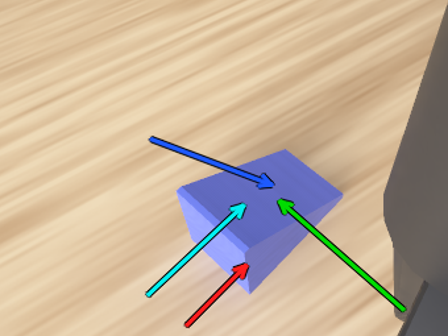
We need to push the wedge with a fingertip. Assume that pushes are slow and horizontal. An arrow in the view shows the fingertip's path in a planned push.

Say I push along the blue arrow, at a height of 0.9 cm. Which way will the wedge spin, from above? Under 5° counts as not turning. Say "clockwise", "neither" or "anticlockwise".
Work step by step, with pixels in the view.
The push goes from (151, 139) to (271, 184).
In the view, it goes mostly right.
The center of mass is at (254, 215).
The push's line passes above the center of mass.
Pushing right, above the center of mass, turns it clockwise.
Answer: clockwise
